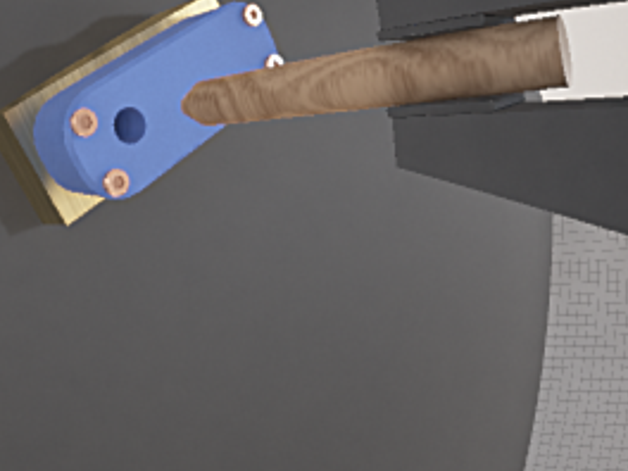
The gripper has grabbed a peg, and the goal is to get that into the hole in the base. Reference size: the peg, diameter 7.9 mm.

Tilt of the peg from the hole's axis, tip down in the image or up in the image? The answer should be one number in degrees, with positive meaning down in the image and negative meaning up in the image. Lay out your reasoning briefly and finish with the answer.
Tip at (187, 106)
50 mm back along its center line: (467, 64)
If it were straight, that would be at (456, 78)
The difference has a component of 13.8 px up in the image
At about 8.83 px/mm, that's 13.8 / 8.83 = 1.6 mm
Its back end leans asin(1.6 / 50) = 2° that way, so its tip points down in the image
Answer: +2
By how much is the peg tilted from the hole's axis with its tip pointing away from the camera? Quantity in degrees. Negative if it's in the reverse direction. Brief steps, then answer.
Tip at (187, 106)
50 mm back along its center line: (467, 64)
If it were straight, that would be at (456, 78)
The difference has a component of 13.9 px away from the camera
At about 3.37 px/mm, that's 13.9 / 3.37 = 4.1 mm
Its back end leans asin(4.1 / 50) = 5° that way, so its tip points toward the camera
Answer: -5
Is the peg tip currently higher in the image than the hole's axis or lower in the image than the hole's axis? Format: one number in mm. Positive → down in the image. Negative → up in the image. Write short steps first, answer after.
Tip at (187, 106), hole at (130, 125)
Gap along the axis ≈ 23.7 mm
Pushed straight in, it lands at (119, 113)
Its miss has a component of 12.6 px up in the image
Scale that way ≈ 4.71 px/mm
Offset = 12.6 / 4.71 = 2.7 mm
Answer: -2.7
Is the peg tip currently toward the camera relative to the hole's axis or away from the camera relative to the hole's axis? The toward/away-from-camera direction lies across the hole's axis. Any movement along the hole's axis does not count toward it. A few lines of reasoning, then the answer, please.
Tip at (187, 106), hole at (130, 125)
Gap along the axis ≈ 23.7 mm
Pushed straight in, it lands at (119, 113)
Its miss has a component of 9.1 px toward the camera
Scale that way ≈ 4.05 px/mm
Offset = 9.1 / 4.05 = 2.2 mm
Answer: toward
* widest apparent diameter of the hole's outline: 38 px
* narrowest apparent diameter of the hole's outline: 32 px
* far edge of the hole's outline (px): (145, 123)
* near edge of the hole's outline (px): (113, 127)
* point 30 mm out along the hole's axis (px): (222, 118)
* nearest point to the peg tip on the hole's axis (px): (199, 120)
